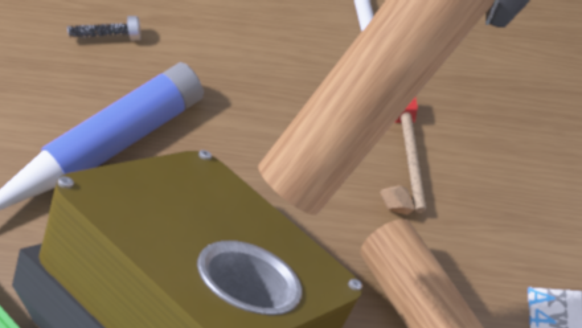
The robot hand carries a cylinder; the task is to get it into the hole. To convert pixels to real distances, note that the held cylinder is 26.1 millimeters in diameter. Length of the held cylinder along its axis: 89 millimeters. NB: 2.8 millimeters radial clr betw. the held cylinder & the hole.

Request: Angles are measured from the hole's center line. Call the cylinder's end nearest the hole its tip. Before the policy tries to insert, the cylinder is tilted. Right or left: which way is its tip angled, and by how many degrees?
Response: Left, 14 degrees

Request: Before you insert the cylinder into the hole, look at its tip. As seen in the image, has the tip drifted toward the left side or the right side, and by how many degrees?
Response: The left side, 14 degrees

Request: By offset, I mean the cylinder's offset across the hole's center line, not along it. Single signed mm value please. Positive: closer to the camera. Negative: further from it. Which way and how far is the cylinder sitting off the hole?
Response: -4.8

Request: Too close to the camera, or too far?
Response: Too far.

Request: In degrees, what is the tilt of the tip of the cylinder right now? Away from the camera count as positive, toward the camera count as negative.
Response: -11°

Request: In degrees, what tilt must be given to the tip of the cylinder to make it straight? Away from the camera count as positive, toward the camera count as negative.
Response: +11°

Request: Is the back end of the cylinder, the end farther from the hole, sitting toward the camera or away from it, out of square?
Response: Away from it
